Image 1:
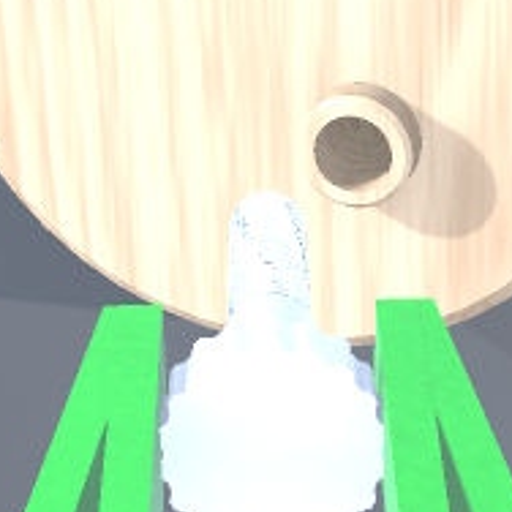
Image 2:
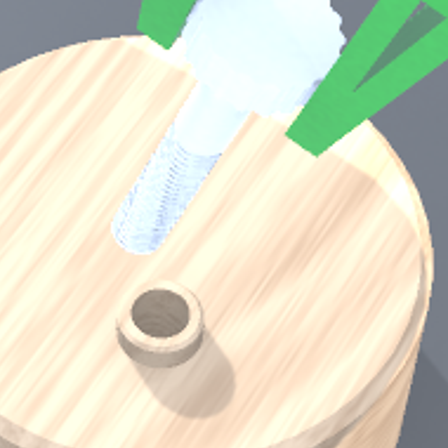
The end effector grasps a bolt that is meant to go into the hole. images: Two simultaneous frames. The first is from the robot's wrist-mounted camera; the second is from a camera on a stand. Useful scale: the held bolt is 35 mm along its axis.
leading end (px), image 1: (267, 226)
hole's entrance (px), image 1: (352, 154)
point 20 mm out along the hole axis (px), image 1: (269, 267)
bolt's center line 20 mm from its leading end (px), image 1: (270, 344)
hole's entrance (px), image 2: (160, 313)
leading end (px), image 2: (136, 231)
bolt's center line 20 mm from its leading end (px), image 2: (209, 119)
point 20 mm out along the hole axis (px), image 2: (167, 185)
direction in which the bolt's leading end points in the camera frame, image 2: [-0.23, 0.54, 0.81]
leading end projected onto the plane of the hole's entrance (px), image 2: (134, 306)
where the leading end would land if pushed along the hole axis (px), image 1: (317, 160)
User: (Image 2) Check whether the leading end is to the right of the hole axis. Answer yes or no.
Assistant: no
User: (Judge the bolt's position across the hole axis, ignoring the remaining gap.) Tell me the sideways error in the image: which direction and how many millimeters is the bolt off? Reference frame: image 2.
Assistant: Left, 2.5 mm
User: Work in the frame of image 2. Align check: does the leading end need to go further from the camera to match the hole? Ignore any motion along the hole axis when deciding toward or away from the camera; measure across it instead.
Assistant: no
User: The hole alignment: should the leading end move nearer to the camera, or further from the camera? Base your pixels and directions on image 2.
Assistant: nearer
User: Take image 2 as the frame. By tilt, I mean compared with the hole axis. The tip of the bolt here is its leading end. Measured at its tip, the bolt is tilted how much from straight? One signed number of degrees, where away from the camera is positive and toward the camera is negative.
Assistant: +6°
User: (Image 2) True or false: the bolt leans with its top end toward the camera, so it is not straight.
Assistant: True
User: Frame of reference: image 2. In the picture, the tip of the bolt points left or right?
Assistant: left
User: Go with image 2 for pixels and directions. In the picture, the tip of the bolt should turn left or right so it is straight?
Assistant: right
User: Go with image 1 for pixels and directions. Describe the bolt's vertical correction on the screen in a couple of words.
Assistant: Move it up
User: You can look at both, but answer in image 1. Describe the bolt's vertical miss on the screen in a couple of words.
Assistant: Too far down
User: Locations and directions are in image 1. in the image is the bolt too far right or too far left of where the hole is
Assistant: too far left
